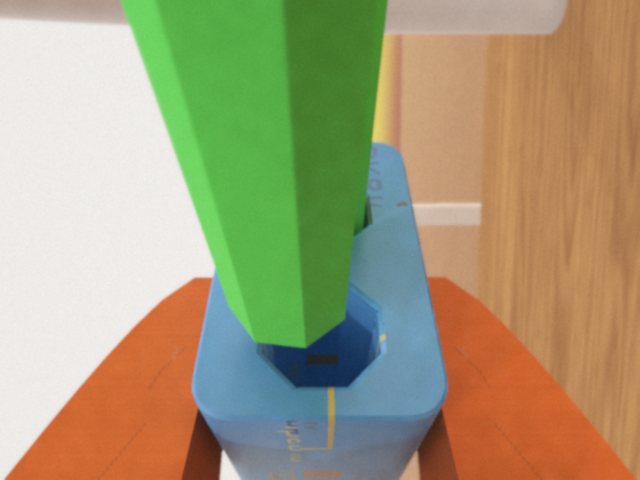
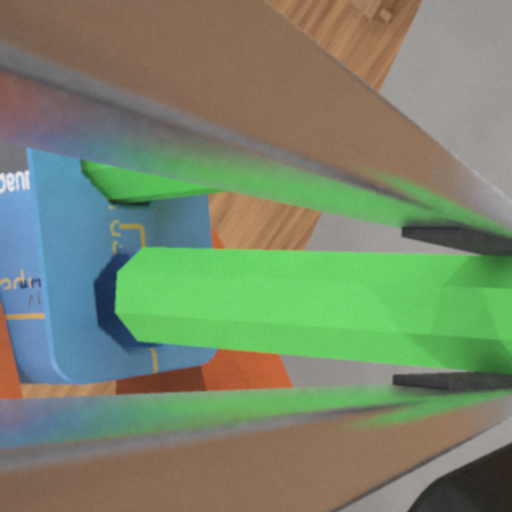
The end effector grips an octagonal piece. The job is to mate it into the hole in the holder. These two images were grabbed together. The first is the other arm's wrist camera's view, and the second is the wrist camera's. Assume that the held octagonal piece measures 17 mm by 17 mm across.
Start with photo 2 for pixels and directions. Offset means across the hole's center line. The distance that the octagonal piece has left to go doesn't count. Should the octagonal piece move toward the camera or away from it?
away
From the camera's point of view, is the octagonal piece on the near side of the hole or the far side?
The near side.
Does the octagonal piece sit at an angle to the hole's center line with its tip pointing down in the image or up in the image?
Up
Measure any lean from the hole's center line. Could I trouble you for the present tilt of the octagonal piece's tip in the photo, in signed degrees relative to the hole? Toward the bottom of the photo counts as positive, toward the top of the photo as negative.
-4°
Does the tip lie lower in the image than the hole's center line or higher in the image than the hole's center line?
Higher
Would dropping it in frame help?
Yes
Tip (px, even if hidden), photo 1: [290, 294]
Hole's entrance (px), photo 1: [321, 328]
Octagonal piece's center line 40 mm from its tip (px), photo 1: [262, 33]
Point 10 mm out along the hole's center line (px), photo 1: [321, 294]
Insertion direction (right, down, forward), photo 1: [0.00, 0.66, 0.75]
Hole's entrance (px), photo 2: [142, 300]
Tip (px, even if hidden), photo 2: [153, 295]
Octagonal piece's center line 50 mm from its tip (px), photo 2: [376, 307]
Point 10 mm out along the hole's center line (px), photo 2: [180, 298]
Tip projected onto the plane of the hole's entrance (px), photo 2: [121, 296]
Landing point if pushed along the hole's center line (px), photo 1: [293, 323]
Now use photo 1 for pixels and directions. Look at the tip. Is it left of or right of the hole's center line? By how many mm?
Left, 4.6 mm
